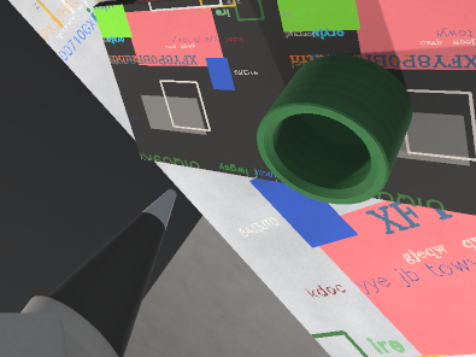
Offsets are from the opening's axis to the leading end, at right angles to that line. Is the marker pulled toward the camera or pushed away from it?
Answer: pulled
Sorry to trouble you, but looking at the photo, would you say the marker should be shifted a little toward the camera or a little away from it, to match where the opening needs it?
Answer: away
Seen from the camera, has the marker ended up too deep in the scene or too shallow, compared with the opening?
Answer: Too shallow
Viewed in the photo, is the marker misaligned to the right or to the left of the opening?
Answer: Left
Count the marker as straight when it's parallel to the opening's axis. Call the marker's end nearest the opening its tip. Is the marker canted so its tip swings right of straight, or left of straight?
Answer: Left
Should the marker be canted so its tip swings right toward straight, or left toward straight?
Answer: Right
